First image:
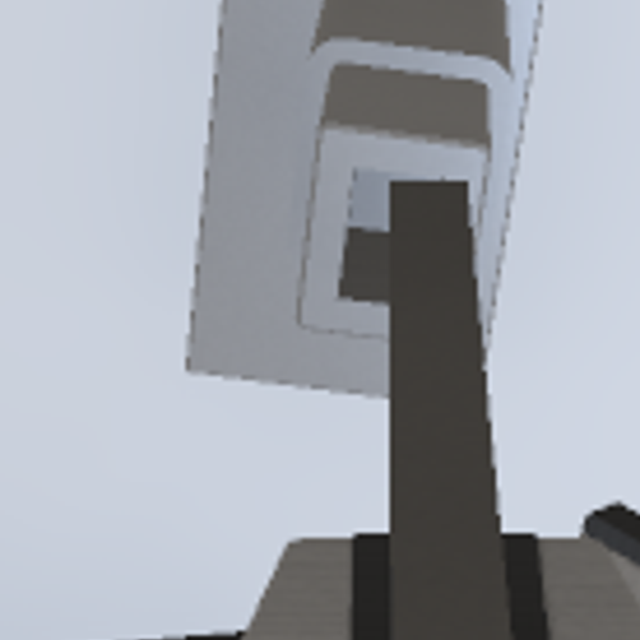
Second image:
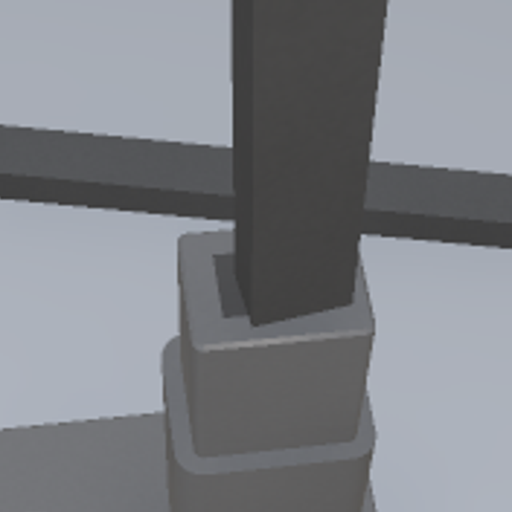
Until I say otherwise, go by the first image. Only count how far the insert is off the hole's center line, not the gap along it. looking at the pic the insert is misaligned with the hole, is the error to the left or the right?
to the right
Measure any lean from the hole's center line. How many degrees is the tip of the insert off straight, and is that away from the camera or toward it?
2°, toward the camera
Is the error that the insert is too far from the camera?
No
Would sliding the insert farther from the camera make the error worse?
No
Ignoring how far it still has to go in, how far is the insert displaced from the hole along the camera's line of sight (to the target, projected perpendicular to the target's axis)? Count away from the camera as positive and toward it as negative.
-1.0 mm
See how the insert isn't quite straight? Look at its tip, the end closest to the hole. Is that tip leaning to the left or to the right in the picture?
Left
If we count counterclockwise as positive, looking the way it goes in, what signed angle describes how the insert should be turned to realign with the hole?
-7°
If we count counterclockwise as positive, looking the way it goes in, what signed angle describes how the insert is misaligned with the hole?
7°
